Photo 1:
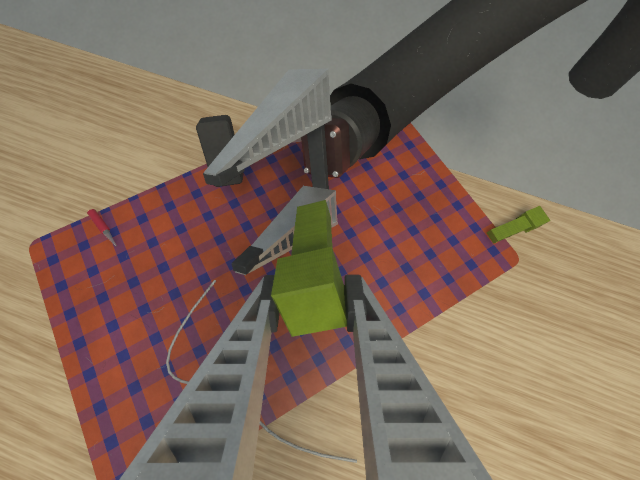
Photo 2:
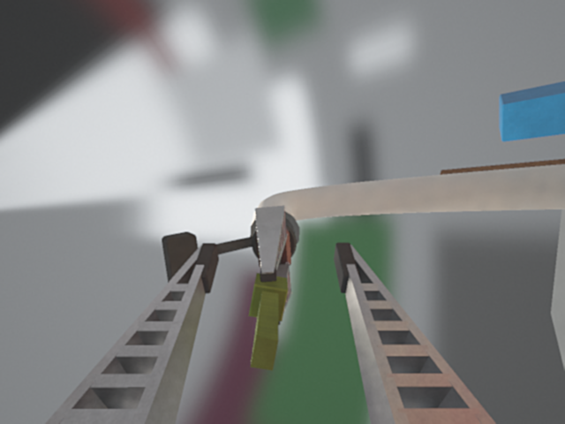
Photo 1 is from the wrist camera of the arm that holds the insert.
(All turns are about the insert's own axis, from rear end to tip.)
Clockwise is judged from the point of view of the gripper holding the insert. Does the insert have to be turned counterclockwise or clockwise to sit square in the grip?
clockwise

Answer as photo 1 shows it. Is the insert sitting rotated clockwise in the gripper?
no

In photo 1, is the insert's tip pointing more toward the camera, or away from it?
away

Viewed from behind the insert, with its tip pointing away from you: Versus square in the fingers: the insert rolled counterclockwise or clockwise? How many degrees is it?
counterclockwise, 15°

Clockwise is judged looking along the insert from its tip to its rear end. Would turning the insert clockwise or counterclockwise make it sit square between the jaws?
counterclockwise
